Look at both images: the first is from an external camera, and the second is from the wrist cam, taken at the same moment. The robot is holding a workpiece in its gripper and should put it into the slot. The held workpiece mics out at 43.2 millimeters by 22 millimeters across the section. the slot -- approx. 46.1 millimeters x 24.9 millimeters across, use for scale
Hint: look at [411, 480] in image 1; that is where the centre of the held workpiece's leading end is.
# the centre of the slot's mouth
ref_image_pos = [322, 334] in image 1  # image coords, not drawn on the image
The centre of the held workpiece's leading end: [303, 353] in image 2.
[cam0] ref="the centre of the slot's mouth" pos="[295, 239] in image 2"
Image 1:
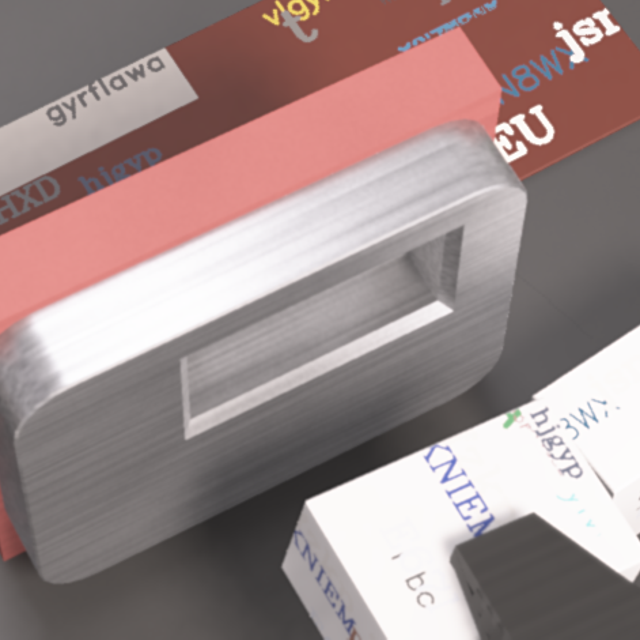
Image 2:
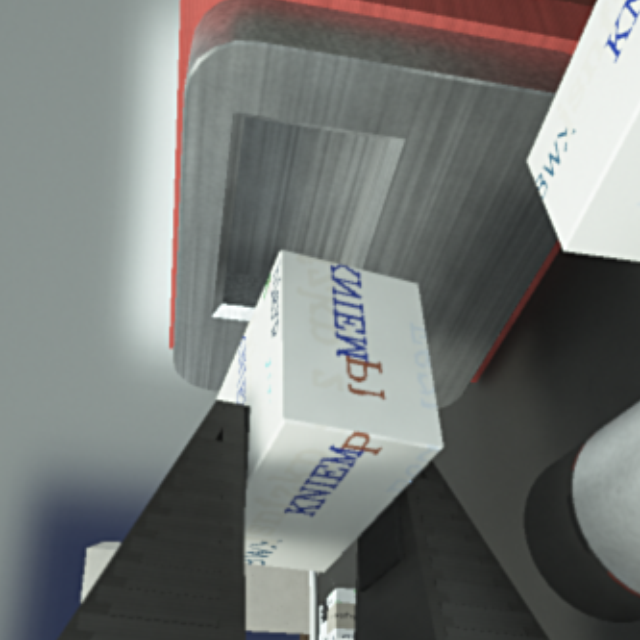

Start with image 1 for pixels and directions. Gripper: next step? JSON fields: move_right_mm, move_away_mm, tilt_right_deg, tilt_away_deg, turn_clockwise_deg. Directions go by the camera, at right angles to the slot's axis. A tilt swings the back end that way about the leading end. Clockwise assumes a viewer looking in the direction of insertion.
{"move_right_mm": 0.1, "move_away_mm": -1.4, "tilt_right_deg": -1, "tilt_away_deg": -2, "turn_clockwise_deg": -10}
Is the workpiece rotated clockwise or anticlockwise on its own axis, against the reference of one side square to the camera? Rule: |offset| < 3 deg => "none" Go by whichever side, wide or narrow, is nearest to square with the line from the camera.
Clockwise
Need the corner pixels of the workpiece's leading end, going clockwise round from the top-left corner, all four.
[304, 500], [543, 396], [510, 462], [280, 565]
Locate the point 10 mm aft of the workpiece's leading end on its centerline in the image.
[444, 533]
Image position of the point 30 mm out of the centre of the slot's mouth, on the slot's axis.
[415, 486]
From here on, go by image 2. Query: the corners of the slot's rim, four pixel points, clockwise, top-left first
[244, 124], [390, 147], [334, 324], [221, 311]
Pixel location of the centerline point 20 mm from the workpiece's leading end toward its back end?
[306, 452]
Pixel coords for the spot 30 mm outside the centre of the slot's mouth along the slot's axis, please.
[294, 361]
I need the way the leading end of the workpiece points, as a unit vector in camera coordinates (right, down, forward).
[-0.03, -0.83, 0.56]
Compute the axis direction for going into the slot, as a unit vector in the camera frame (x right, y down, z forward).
[0.00, -0.84, 0.55]
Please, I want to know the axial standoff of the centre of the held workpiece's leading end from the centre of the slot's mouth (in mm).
28.3
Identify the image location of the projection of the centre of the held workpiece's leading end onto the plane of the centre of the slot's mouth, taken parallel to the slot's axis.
[303, 239]
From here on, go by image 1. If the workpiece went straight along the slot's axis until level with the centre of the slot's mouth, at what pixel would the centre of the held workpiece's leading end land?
[324, 337]
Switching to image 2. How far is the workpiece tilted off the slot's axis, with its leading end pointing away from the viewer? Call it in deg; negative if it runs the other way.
+1
